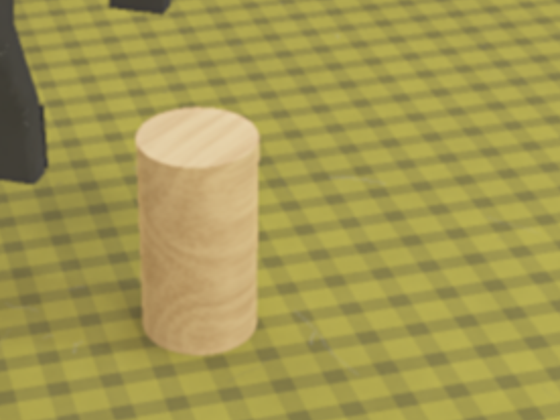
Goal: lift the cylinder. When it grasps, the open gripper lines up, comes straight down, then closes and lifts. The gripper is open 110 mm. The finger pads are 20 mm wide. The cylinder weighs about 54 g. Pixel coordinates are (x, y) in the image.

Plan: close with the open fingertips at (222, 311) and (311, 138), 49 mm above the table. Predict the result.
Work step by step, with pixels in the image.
Way in: clear.
The fingers overlap it by 24 mm from their tips.
They meet a corner or a slope.
That's too steep for friction to hold.
Answer: It slips out as the fingers close.
